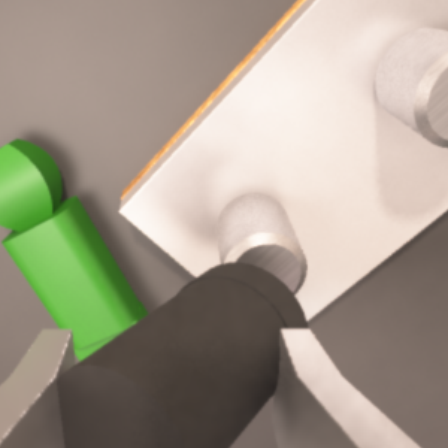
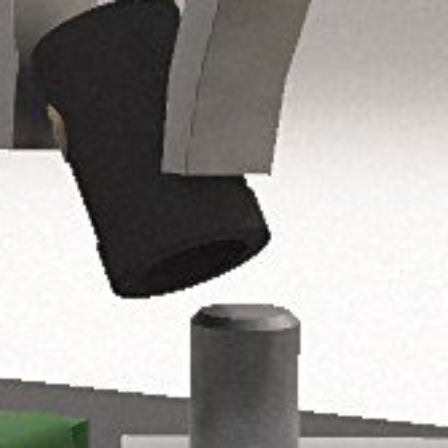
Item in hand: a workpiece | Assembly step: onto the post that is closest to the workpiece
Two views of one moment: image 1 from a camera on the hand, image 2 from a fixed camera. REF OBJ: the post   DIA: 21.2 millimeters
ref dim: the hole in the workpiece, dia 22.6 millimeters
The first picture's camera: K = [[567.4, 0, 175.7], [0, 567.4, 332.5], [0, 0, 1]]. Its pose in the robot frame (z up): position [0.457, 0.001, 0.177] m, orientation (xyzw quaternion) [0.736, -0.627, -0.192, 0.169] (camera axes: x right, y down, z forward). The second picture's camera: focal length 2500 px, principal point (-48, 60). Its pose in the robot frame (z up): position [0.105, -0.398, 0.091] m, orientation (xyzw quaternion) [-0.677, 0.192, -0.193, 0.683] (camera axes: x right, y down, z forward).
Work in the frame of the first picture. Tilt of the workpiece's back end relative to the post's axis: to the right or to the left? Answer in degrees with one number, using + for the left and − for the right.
30

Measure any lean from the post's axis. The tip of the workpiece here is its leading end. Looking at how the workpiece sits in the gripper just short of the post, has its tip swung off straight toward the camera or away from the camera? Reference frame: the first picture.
Its tip has swung 13° away from the camera.

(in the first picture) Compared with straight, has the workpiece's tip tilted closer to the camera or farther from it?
Farther from the camera.

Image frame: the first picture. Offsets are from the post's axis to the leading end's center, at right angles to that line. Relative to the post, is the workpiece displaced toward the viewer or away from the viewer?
Away from the viewer

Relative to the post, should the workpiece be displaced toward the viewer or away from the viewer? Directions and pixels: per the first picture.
Toward the viewer
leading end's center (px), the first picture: (245, 325)
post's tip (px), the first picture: (265, 276)
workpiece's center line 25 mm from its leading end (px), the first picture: (191, 374)
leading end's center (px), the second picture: (192, 264)
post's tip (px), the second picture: (244, 310)
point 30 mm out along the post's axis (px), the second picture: (244, 155)
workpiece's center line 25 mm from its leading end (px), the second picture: (148, 148)
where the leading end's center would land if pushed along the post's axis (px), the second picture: (192, 311)
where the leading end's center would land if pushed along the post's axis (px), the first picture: (241, 306)

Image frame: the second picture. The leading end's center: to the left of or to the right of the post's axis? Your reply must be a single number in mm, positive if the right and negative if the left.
-9.9

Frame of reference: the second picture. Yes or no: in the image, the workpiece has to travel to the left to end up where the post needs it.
No
